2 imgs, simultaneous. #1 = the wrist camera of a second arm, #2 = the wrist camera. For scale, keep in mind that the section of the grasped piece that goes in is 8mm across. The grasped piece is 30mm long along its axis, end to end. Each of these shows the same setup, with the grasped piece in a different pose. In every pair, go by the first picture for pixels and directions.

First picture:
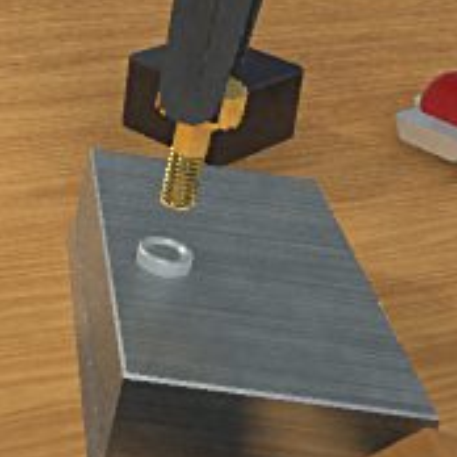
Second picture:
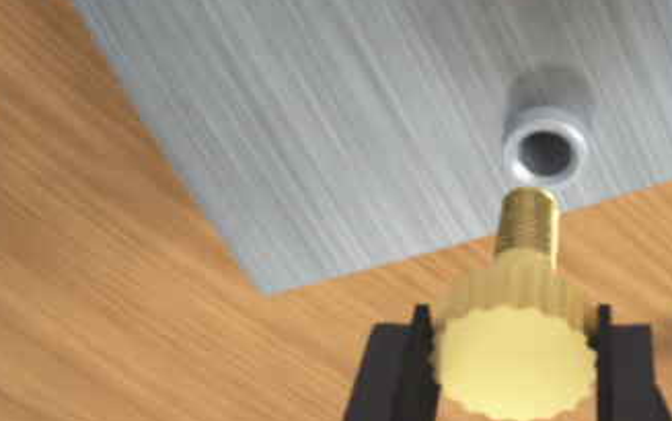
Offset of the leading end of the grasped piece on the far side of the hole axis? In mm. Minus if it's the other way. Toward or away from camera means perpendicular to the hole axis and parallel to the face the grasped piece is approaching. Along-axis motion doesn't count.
+1.4

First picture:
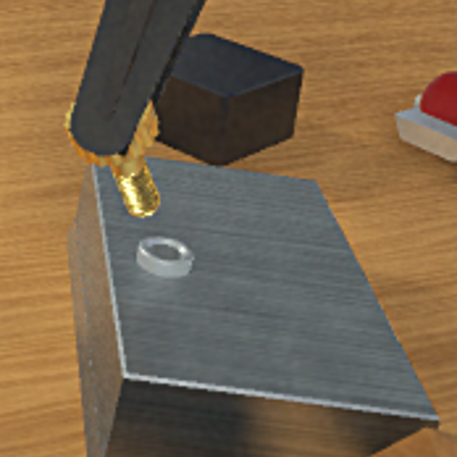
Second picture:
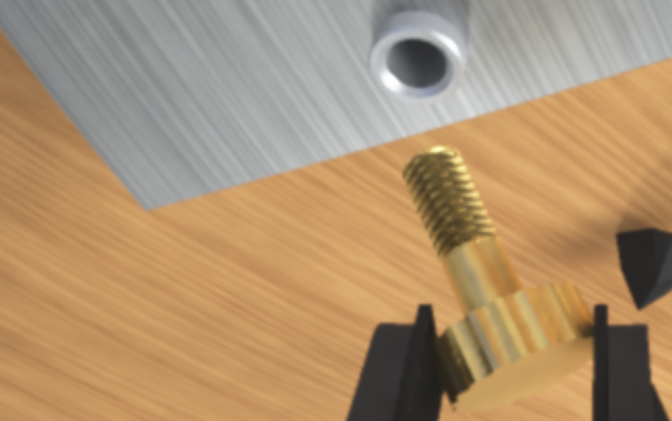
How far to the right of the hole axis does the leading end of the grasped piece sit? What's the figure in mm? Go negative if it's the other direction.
-7.2
